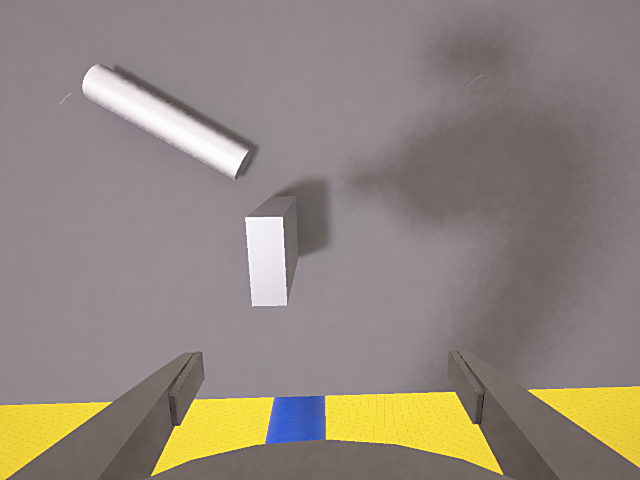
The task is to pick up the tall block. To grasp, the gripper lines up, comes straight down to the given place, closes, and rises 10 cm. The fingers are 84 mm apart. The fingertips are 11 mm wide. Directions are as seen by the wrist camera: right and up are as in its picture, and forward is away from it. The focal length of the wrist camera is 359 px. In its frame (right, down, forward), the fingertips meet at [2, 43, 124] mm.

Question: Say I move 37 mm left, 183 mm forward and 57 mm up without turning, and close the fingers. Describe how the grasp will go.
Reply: It's held firmly, and lifts cleanly.

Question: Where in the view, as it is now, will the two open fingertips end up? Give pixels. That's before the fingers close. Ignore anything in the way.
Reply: [230, 223] and [328, 222]

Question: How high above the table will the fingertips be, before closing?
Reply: 51 mm

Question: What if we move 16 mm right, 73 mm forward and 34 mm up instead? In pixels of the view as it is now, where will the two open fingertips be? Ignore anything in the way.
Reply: [276, 256] and [429, 255]

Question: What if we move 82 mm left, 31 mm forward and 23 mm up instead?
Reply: [37, 286] and [231, 284]
